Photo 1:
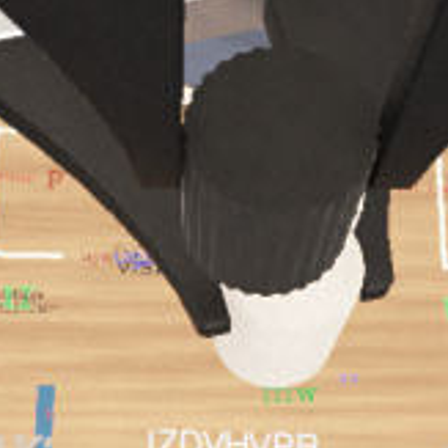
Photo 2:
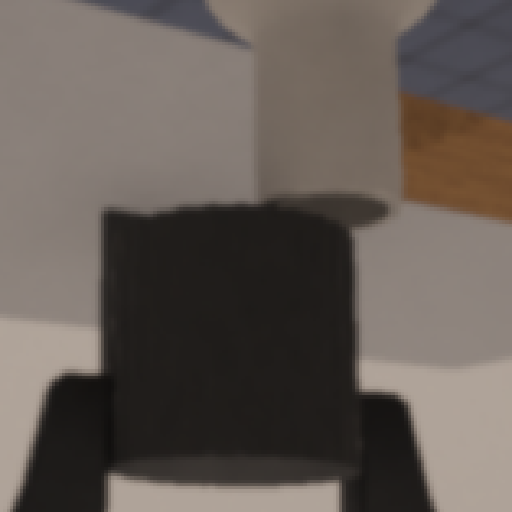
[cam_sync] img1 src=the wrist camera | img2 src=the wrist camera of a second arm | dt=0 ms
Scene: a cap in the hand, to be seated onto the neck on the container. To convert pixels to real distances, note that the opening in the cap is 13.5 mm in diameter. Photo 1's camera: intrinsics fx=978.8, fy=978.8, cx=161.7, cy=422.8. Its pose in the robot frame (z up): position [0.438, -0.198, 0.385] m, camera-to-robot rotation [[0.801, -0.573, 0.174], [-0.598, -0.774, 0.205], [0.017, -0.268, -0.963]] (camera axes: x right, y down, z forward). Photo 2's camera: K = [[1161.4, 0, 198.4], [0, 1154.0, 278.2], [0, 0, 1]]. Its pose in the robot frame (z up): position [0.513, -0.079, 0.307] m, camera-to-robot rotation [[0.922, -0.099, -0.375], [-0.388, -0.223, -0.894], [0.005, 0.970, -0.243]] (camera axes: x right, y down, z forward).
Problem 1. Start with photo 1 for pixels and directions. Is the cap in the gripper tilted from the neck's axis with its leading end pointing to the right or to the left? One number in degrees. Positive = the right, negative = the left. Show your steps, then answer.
Leading end at (264, 221)
10 mm back along its center line: (272, 174)
If it were straight, that would be at (274, 176)
The difference has a component of 2.3 px to the left
At about 9.41 px/mm, that's 2.3 / 9.41 = 0.2 mm
Its back end leans asin(0.2 / 10) = 1° that way, so its leading end points to the right
=> 1
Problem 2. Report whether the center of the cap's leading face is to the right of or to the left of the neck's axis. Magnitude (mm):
5.0 mm left
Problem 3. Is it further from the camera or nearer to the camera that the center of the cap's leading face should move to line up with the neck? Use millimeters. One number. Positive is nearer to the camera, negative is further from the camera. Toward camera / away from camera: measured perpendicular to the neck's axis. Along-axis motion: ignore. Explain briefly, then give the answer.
Photo 1: leading end at (264, 221), neck at (315, 193)
Photo 2: leading end at (234, 244), neck at (329, 213)
Let g be the gap along the axis, d the offset away from photo 1's camera, and s the offset to the right in photo 1
s ≈ -5.0 mm
In photo 1 it looks -4.6 mm out along the axis: 0.51 g + 0.86 d + 0.03 s = -4.6
In photo 2 it looks 2.2 mm out along the axis: 0.95 g - 0.25 d + 0.18 s = 2.2
Solving: g = 1.6 mm, d = -6.1 mm
=> -6.1
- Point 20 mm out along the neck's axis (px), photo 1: (347, 91)
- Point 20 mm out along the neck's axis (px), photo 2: (337, 469)
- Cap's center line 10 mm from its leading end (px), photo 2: (233, 365)
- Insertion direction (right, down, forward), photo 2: [0.00, -0.97, 0.26]
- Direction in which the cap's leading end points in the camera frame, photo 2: [0.01, -0.96, 0.28]
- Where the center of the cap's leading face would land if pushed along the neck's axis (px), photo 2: (233, 224)
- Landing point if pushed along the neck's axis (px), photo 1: (262, 228)
